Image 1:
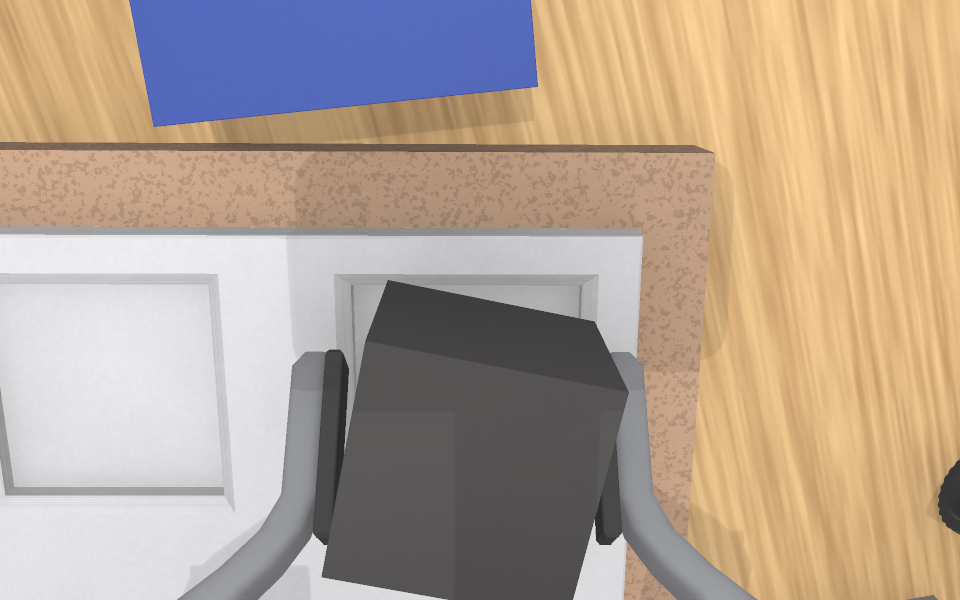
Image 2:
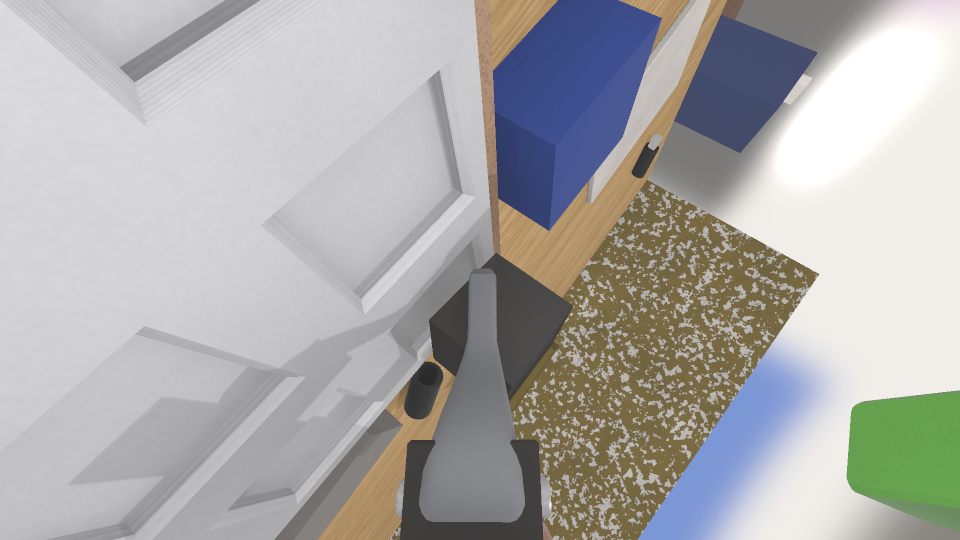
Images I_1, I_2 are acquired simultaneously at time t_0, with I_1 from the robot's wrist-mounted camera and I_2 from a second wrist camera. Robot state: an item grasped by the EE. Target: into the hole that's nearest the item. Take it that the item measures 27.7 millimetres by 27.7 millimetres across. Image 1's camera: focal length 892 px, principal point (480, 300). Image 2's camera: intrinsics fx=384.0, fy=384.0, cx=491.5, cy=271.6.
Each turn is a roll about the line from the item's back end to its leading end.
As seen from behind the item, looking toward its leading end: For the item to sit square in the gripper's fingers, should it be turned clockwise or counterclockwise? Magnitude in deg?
12° counterclockwise
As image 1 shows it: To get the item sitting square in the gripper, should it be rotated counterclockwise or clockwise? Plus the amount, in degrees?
12° counterclockwise
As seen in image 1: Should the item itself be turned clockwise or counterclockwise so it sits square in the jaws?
counterclockwise
